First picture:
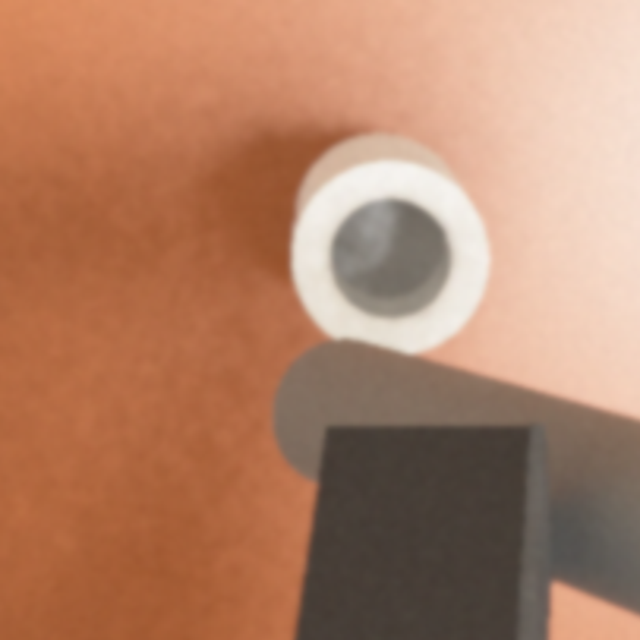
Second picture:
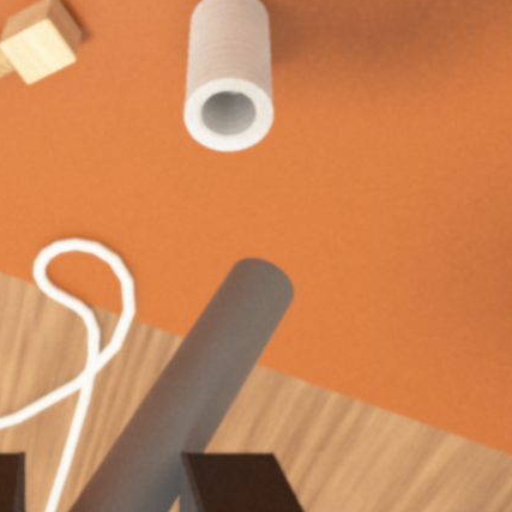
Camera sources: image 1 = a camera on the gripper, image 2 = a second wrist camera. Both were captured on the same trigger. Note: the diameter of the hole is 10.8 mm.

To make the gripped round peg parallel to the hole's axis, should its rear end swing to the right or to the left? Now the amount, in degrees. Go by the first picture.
23° left

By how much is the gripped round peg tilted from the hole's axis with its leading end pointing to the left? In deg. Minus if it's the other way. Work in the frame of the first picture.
23

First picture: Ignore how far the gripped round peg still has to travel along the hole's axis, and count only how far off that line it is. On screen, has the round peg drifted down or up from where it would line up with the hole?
Down

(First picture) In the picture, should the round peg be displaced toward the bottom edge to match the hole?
No

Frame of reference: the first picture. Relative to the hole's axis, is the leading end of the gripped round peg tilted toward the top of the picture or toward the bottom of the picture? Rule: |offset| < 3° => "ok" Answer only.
ok
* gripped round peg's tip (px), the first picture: [342, 412]
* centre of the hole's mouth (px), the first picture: [391, 259]
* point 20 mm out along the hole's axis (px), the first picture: [398, 288]
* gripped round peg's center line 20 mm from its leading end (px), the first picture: [474, 458]
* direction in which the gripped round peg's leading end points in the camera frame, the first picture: [-0.52, -0.16, 0.84]
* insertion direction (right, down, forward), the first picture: [-0.14, -0.20, 0.97]
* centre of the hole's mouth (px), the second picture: [228, 115]
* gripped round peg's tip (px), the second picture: [261, 284]
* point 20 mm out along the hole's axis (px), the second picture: [227, 178]
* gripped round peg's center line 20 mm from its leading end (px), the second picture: [206, 372]
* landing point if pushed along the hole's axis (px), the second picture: [256, 98]
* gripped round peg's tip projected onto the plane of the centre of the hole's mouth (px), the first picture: [336, 311]
